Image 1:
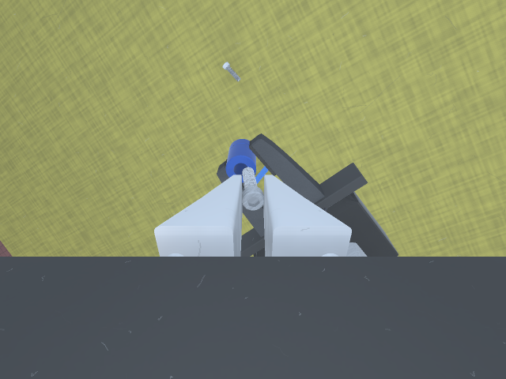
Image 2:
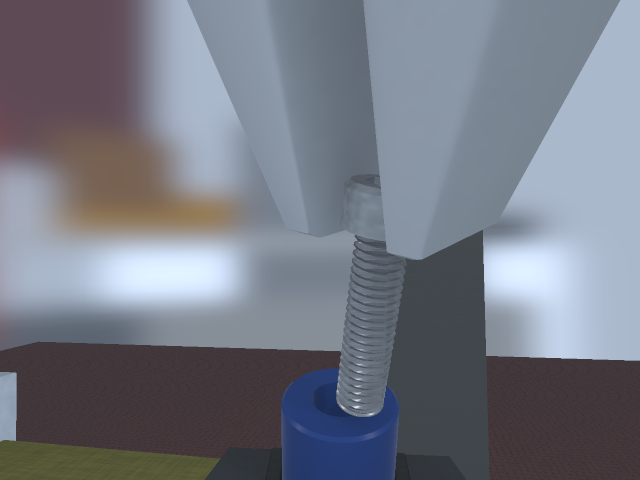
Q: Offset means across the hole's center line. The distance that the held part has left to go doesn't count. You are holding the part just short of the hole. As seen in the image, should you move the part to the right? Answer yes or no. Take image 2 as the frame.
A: No
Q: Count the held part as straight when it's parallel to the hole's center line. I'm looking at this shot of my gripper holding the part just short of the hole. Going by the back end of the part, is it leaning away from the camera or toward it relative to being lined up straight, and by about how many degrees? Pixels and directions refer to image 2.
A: Toward the camera, 4°
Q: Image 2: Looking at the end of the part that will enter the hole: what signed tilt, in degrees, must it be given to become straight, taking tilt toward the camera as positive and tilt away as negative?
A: 4°
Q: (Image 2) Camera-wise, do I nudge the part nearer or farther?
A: farther
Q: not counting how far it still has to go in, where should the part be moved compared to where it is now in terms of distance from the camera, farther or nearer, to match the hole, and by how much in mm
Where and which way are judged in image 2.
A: farther, 3 mm
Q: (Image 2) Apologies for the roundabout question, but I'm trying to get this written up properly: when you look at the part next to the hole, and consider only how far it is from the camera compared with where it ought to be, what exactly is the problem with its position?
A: It's too close to the camera
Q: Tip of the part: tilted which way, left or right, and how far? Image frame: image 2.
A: 5° to the left
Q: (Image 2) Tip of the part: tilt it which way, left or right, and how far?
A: 5° to the right
